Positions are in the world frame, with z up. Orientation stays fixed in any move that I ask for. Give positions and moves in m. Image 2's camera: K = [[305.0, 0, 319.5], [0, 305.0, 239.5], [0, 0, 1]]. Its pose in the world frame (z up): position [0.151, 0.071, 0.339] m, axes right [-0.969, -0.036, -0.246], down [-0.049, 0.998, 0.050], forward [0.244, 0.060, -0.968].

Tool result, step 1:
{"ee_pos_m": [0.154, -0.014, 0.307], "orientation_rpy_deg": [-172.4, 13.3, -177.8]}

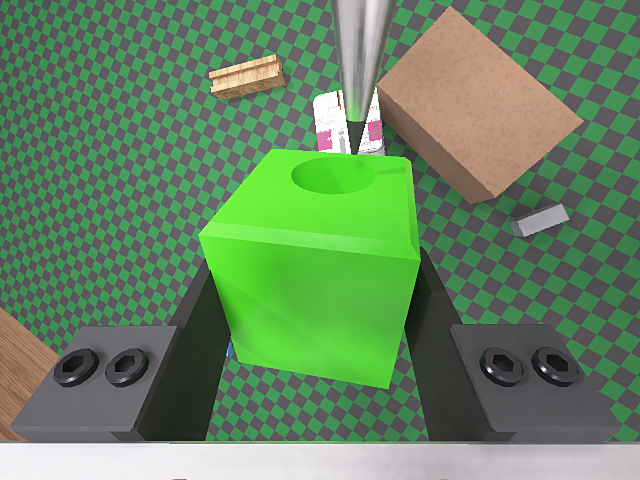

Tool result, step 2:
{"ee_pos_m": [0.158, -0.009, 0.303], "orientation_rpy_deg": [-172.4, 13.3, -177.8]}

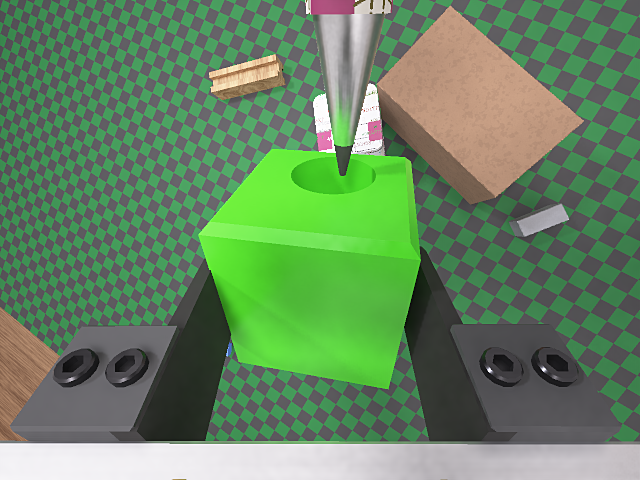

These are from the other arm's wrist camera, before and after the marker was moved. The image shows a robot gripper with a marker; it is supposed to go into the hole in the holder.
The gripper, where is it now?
[0.158, -0.009, 0.303]

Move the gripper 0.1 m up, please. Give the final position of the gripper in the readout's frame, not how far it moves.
[0.158, -0.009, 0.403]

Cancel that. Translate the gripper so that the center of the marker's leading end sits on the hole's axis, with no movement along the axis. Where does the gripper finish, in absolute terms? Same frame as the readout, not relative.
[0.161, -0.009, 0.303]

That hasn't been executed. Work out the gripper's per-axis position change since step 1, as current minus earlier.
[0.004, 0.005, -0.004]
